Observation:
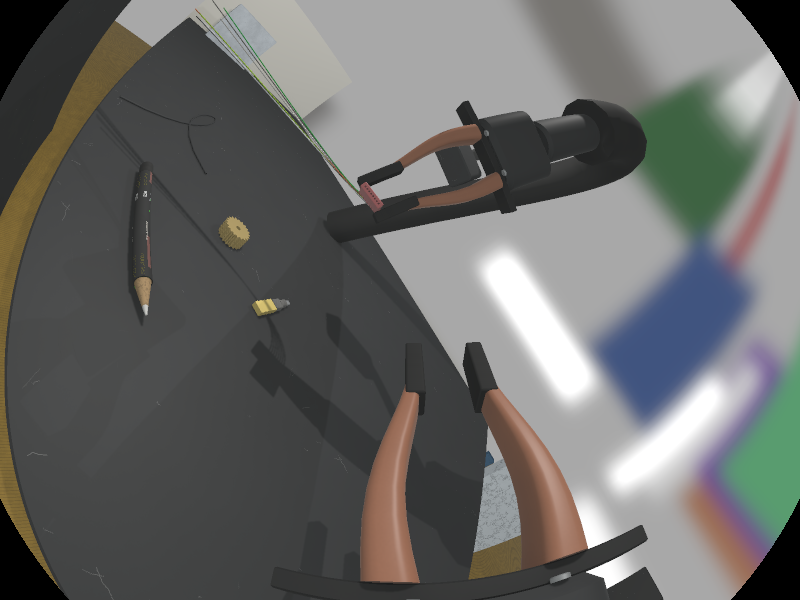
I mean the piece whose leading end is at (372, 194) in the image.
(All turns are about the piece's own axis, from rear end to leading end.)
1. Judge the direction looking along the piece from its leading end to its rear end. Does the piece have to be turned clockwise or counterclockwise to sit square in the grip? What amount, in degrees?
13° clockwise
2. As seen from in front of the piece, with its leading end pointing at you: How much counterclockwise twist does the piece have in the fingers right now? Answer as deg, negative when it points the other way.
13
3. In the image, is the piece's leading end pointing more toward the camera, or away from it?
Toward
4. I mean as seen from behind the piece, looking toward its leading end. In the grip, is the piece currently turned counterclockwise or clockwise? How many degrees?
13° clockwise
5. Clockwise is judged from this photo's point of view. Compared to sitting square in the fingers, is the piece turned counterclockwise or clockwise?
Counterclockwise
